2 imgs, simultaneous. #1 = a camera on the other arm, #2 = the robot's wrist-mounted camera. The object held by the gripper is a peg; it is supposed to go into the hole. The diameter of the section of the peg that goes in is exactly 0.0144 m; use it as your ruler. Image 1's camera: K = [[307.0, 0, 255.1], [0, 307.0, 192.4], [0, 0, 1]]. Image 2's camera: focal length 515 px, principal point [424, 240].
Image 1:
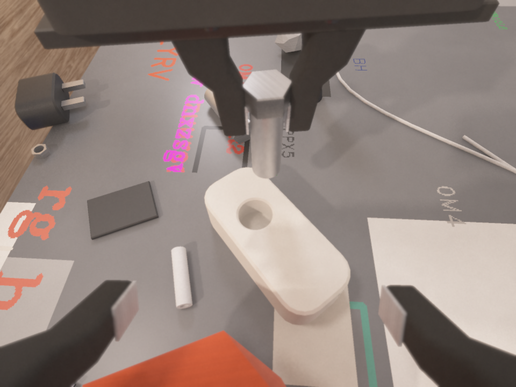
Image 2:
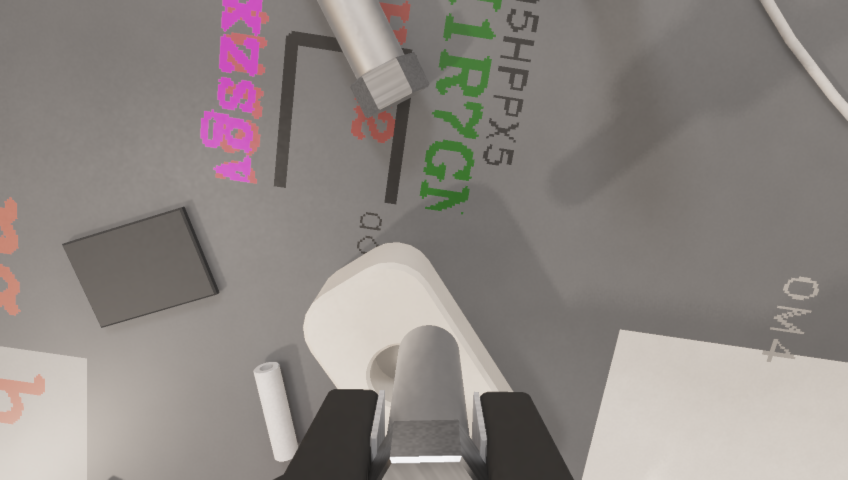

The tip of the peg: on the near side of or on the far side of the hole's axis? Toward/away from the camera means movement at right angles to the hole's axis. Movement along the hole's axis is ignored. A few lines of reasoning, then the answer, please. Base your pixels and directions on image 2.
Image 2: leading end at [428, 353], hole at [402, 376]
Image 1: leading end at [266, 167], hole at [255, 213]
Let g be the gap along the axis, d the offset away from image 2's camera, and s the offset to the right in image 2
s ≈ 6.3 mm
In image 2 it looks -5.9 mm out along the axis: 0.47 g + 0.88 d - 0.04 s = -5.9
In image 1 it looks 23.3 mm out along the axis: 0.49 g - 0.87 d - 0.02 s = 23.3
Solving: g = 18.7 mm, d = -16.4 mm
=> near side
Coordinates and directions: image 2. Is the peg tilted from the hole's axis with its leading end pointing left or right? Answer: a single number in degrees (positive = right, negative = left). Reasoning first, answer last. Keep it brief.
Leading end at [428, 353]
30 mm back along its center line: [428, 428]
If it were straight, that would be at [428, 428]
The difference has a component of 0.0 px right
At about 5.58 px/mm, that's 0.0 / 5.58 = 0.0 mm
Its rear end leans asin(0.0 / 30) = 0° that way
=> 0
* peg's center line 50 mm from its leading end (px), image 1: [267, 84]
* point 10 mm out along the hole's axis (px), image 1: [254, 203]
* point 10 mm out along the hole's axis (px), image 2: [400, 395]
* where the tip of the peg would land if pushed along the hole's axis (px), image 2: [429, 323]
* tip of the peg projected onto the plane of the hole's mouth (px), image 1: [266, 187]
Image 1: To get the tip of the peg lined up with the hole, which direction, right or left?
left
